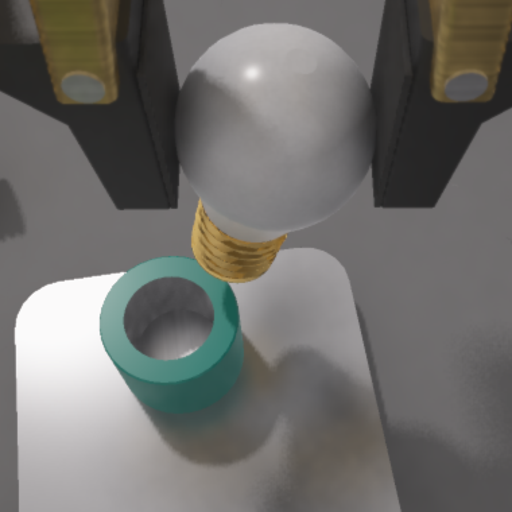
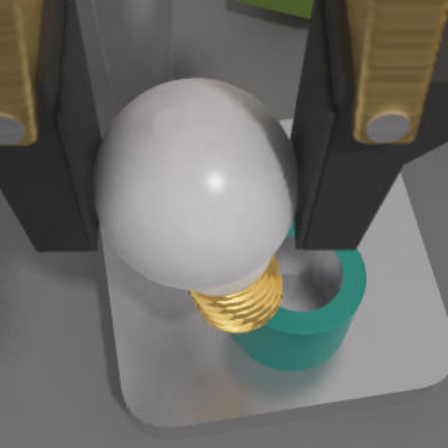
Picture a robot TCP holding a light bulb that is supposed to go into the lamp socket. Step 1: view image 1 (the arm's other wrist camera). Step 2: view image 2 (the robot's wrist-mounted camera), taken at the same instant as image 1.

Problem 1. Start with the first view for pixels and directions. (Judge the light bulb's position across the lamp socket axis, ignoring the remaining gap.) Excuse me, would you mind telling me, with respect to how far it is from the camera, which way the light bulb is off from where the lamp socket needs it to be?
Too far from the camera
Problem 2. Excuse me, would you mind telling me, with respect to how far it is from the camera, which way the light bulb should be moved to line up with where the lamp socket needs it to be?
Nearer the camera
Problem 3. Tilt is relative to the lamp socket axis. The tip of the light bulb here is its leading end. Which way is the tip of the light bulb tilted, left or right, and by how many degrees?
Left, 13 degrees
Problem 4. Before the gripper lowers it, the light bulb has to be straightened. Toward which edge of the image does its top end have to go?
Left
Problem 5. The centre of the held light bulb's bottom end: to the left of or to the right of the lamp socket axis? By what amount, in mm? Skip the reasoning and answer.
Right, 15.3 mm
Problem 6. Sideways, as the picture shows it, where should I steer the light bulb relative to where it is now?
Further left
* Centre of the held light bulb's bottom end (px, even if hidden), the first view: (233, 245)
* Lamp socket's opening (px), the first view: (168, 317)
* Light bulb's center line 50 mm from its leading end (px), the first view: (300, 64)
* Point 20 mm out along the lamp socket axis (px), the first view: (152, 272)
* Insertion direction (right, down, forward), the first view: [0.00, 0.40, 0.92]
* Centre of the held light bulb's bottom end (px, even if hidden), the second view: (240, 294)
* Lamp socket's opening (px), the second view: (299, 272)
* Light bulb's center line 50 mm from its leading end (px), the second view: (169, 124)
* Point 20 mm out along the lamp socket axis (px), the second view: (313, 219)
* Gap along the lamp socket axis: 10.4 mm
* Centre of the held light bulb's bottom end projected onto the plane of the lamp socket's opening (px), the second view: (237, 318)
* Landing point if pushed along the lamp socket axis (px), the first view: (236, 270)
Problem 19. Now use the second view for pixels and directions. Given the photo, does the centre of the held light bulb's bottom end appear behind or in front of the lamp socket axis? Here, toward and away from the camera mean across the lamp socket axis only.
In front
